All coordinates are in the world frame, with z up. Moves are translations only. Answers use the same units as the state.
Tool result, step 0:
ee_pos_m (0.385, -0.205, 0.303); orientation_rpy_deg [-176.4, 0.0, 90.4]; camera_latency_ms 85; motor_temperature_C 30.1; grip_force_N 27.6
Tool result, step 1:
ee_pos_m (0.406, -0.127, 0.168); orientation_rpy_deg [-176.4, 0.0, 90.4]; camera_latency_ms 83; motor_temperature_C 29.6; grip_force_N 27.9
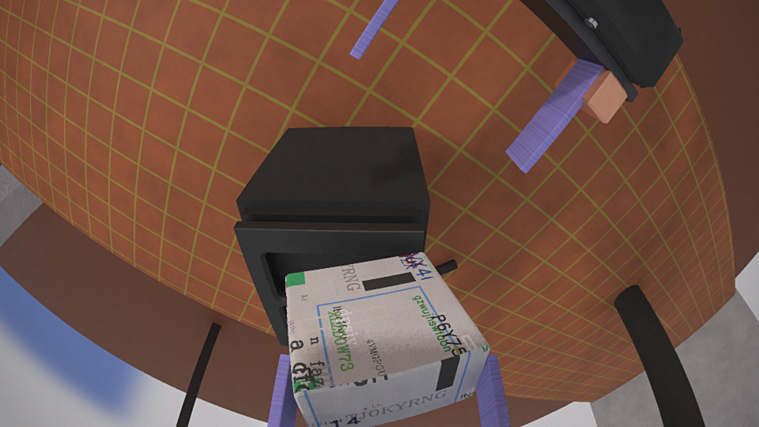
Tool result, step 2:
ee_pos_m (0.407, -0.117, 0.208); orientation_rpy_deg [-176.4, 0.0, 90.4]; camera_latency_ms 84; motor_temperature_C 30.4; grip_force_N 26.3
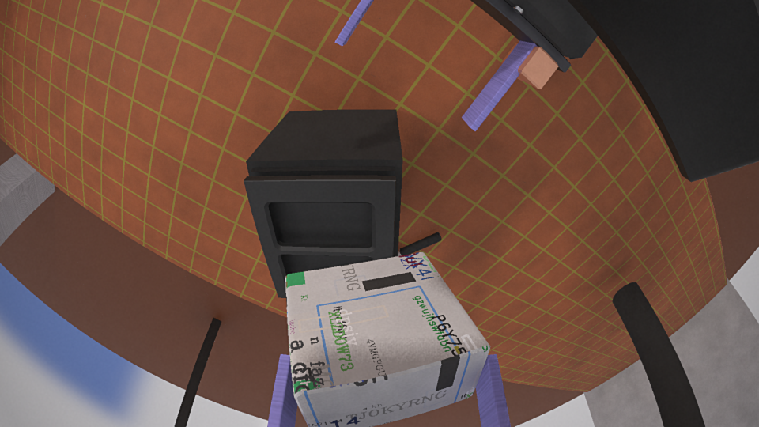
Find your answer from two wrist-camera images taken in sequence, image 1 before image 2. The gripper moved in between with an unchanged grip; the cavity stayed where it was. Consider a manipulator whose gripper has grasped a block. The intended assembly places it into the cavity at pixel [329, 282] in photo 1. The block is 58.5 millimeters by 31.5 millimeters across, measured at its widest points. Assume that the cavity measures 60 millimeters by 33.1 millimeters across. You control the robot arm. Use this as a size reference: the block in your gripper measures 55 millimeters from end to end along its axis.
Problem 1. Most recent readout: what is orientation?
[-176.4, 0.0, 90.4]

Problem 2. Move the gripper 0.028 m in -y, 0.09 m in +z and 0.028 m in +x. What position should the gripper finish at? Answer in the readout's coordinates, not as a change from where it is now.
(0.435, -0.145, 0.298)

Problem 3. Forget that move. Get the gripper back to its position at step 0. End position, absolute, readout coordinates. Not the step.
(0.385, -0.205, 0.303)
